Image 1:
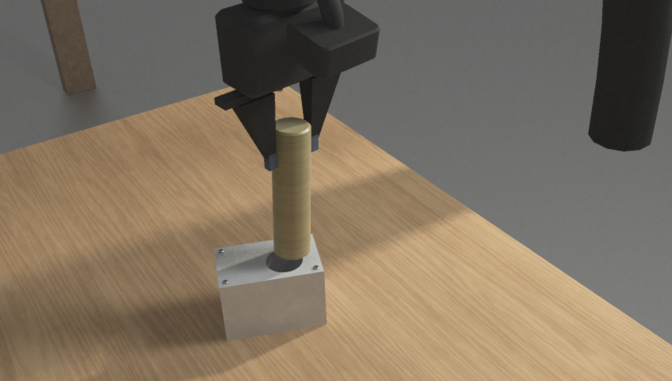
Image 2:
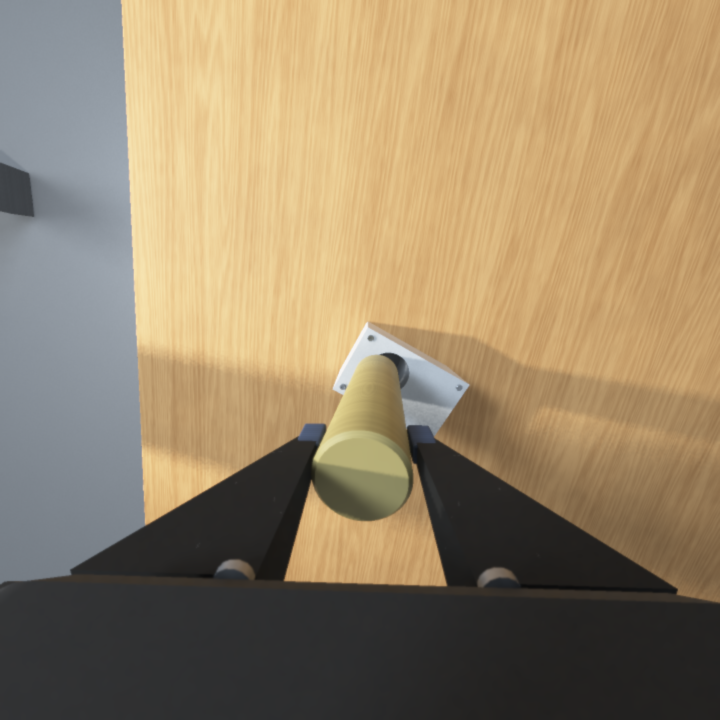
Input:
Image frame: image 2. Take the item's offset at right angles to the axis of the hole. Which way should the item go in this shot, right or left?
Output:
It should go right.
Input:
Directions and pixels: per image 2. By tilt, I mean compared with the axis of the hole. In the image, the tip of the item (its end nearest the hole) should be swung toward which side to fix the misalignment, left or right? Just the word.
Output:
left
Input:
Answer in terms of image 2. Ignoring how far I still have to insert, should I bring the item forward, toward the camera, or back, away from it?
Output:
I should bring it back.
